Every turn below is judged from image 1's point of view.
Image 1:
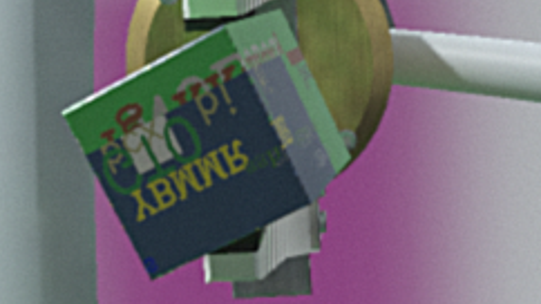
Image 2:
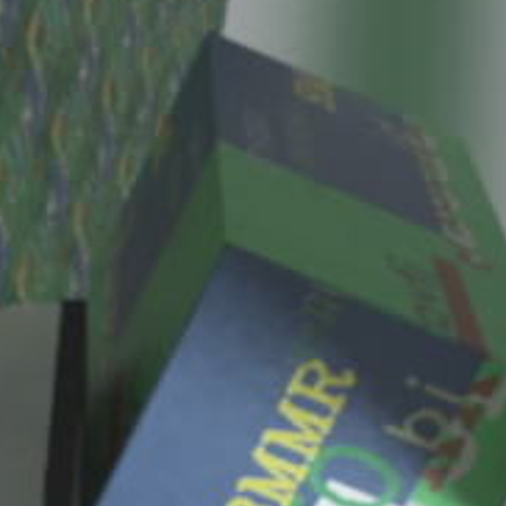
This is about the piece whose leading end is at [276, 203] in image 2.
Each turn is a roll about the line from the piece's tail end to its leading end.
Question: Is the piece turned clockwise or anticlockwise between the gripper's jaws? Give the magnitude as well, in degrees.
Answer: 24 deg anticlockwise

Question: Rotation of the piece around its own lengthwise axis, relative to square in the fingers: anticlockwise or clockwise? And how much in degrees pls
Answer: 24 deg anticlockwise
